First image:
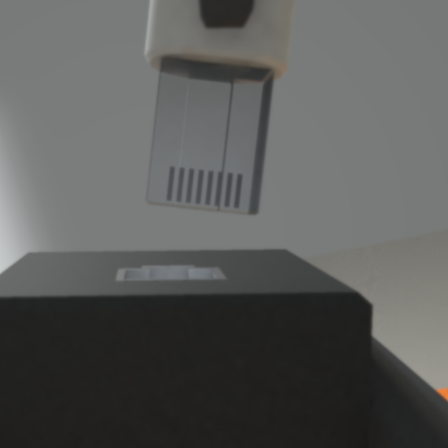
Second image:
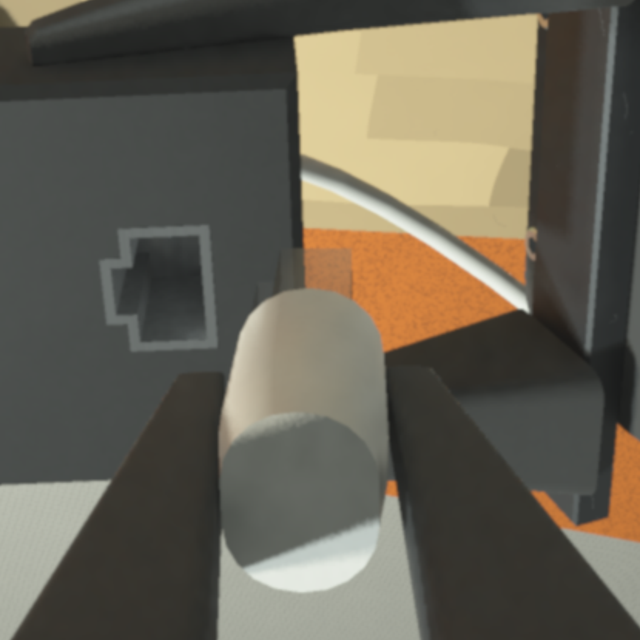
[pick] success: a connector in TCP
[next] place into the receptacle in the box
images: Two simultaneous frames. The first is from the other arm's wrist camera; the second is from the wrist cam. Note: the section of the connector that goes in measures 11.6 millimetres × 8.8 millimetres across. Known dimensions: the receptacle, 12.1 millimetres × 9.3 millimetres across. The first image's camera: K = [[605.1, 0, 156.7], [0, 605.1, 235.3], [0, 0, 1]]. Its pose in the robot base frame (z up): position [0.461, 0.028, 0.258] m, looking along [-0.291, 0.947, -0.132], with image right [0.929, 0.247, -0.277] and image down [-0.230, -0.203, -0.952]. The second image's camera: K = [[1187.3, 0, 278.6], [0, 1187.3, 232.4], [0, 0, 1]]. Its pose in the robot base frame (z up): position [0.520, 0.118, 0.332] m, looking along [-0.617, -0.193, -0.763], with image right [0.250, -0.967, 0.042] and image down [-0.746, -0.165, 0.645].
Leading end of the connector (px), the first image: (199, 209)
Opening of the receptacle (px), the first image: (169, 274)
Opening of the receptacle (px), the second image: (169, 289)
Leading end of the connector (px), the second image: (316, 305)
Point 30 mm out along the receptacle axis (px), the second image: (143, 462)
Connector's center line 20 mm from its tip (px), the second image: (308, 399)
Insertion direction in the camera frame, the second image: [-0.02, -0.42, 0.91]
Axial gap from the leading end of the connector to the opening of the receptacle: 9.7 mm
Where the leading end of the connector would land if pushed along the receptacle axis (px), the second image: (312, 260)
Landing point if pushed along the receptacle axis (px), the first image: (199, 297)
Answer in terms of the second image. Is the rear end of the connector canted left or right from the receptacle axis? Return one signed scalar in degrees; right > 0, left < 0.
-5
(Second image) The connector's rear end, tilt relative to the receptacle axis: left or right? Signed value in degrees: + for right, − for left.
-5
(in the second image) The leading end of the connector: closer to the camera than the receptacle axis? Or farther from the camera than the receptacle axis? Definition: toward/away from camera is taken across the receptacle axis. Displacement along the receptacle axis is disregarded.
Closer
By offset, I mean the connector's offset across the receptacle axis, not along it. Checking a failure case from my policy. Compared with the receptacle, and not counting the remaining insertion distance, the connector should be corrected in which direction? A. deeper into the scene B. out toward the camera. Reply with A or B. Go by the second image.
A
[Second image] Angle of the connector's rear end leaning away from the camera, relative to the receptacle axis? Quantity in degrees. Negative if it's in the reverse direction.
-6
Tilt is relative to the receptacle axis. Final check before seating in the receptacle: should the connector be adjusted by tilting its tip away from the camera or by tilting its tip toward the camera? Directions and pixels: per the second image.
It should be adjusted by tilting its tip 6° toward the camera.
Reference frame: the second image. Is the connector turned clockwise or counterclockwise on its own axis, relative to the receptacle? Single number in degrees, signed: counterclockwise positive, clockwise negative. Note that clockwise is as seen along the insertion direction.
-1
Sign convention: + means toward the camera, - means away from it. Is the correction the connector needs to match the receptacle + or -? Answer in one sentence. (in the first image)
The correction is -.
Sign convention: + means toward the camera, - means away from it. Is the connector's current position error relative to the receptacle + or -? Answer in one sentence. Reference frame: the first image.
The error is +.
